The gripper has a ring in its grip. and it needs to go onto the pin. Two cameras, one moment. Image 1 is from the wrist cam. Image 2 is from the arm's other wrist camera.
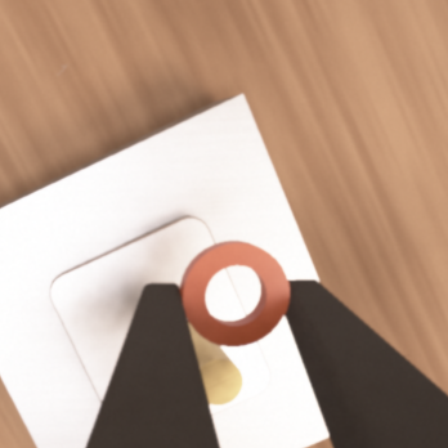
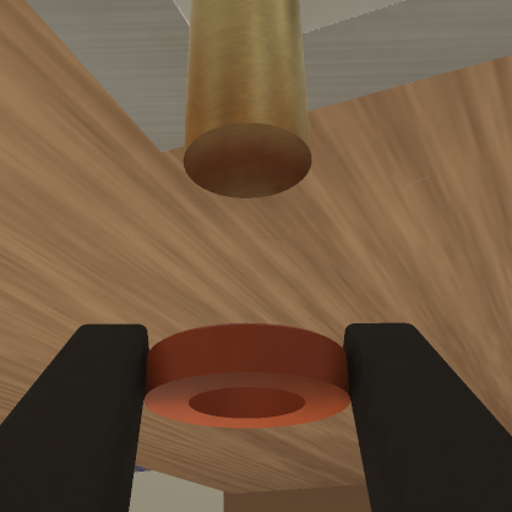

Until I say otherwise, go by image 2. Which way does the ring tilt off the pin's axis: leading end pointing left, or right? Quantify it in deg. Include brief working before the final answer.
Leading end at [246, 359]
10 mm back along its center line: [247, 448]
If it were straight, that would be at [247, 448]
The difference has a component of 0.0 px left
At about 9.19 px/mm, that's 0.0 / 9.19 = 0.0 mm
Its tail end leans asin(0.0 / 10) = 0° that way
So: 0°

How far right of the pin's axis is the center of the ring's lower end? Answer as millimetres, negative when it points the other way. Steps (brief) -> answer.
Leading end at [246, 359], pin at [247, 163]
Gap along the axis ≈ 10.3 mm
Pushed straight on, it lands at [245, 279]
Its miss has a component of 3.7 px left
Scale that way ≈ 9.21 px/mm
Offset = 3.7 / 9.21 = 0.4 mm
So: -0.4

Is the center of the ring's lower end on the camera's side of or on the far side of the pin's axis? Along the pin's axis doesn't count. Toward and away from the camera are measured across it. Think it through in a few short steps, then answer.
Image 2: leading end at [246, 359], pin at [247, 163]
Image 1: leading end at [230, 291], pin at [219, 382]
Let g be the gap along the axis, d the offset away from image 2's camera, and s the offset to the right in image 2
s ≈ -0.4 mm
In image 2 it looks 22.7 mm out along the axis: 0.81 g + 0.58 d = 22.7
In image 1 it looks -15.2 mm out along the axis: 0.38 g - 0.78 d - 0.5 s = -15.2
Solving: g = 10.3 mm, d = 24.8 mm
So: far side
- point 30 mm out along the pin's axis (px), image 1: [251, 429]
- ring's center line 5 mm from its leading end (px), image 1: [236, 295]
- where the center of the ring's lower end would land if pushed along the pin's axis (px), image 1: [220, 282]

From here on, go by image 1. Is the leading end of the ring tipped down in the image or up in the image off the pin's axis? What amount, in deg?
0°
